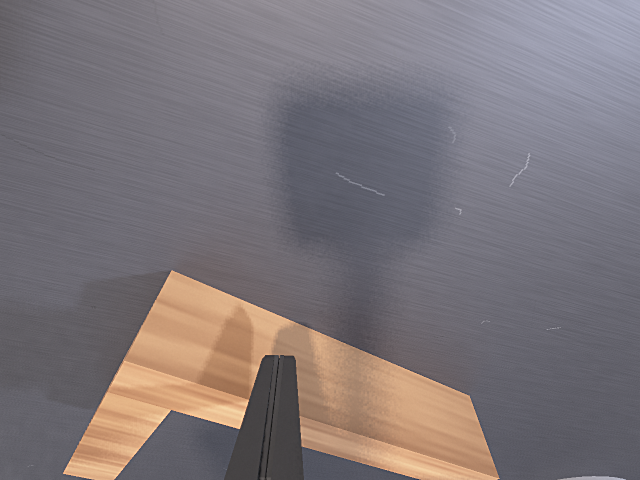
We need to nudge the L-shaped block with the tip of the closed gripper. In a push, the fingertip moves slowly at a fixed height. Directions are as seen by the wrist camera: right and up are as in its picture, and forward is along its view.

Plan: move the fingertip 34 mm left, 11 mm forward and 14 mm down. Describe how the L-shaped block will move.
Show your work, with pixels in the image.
The push goes from (279, 358) to (180, 390).
In the image, it goes mostly left.
The center of mass is at (266, 395). Projected to the push's height, it's at (263, 418).
The push's line passes above the center of mass.
Pushing left, above the center of mass, turns it counterclockwise.
Answer: It slides, and turns counterclockwise by about 15° (seen from above).

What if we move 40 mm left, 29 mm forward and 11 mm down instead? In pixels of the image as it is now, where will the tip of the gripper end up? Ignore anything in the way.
(183, 359)

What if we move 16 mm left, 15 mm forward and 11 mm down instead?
(238, 376)
